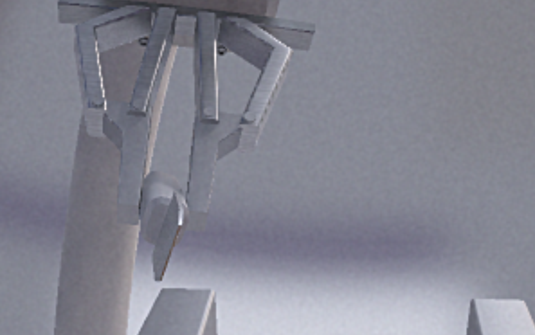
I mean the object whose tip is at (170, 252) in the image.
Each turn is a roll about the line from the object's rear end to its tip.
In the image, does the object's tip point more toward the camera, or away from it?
Toward
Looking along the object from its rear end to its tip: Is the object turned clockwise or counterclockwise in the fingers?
Counterclockwise
